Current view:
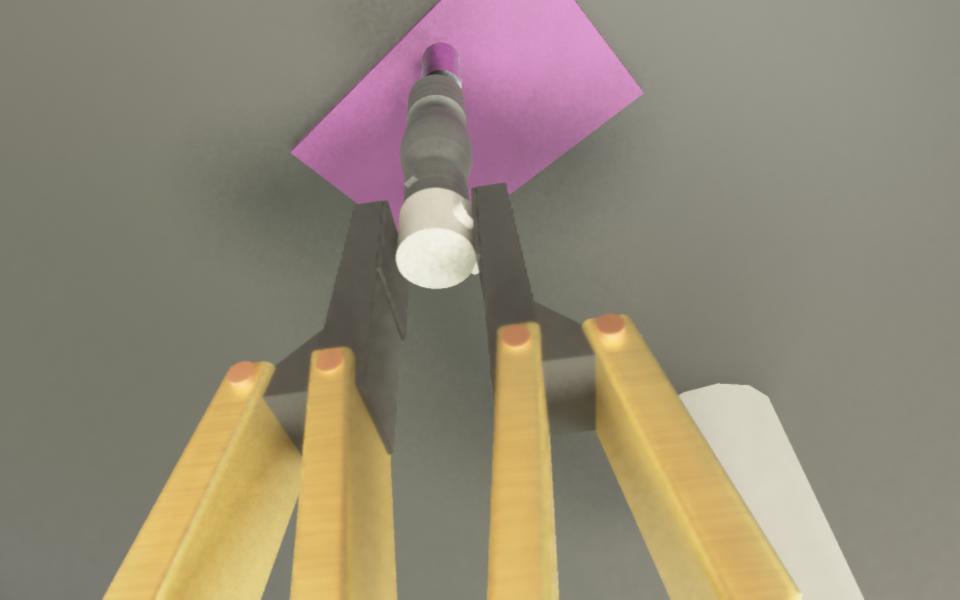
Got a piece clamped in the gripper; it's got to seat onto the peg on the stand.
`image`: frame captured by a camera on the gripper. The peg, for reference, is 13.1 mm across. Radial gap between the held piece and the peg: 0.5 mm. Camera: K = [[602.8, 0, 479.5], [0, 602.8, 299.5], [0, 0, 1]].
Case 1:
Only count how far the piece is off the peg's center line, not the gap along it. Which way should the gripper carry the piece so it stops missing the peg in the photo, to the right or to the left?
It should carry it to the right.
